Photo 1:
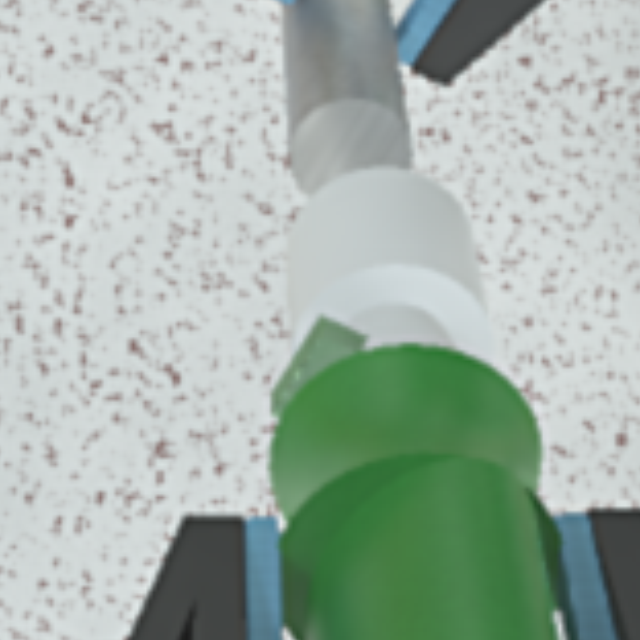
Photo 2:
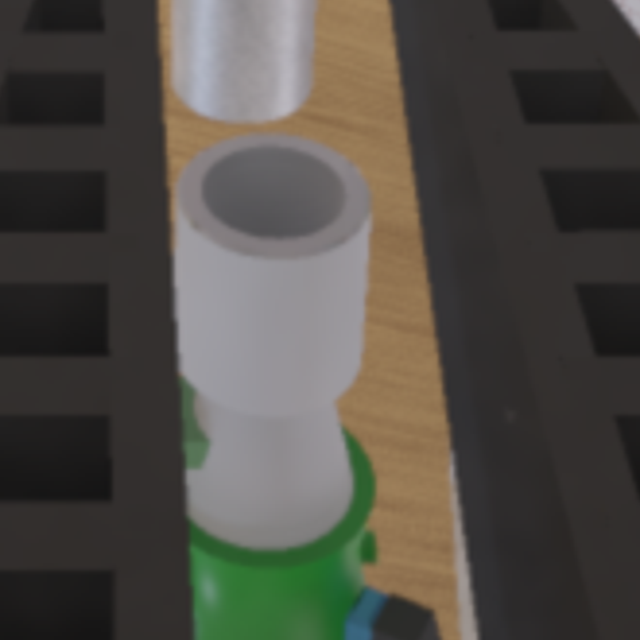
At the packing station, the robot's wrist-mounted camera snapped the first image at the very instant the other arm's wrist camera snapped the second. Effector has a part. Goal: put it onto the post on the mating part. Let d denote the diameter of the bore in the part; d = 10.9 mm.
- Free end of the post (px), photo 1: (351, 156)
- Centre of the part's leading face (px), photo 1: (380, 251)
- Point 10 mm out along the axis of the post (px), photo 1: (357, 214)
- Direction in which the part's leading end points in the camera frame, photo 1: [-0.01, -0.55, 0.83]
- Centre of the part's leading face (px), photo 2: (273, 191)
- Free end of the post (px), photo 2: (241, 80)
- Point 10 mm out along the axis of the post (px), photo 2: (238, 190)
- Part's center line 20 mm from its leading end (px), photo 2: (265, 392)
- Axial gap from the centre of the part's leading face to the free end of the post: 11.3 mm
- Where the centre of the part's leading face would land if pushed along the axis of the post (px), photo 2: (278, 68)
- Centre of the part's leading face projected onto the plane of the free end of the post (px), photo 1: (372, 184)
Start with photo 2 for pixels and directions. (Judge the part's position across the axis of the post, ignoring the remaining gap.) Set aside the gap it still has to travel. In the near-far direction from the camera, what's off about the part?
It's too far from the camera.
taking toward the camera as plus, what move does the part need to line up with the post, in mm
+1.7 mm
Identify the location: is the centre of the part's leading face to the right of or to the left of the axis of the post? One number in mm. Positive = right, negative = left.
2.6
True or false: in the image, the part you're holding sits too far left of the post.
False
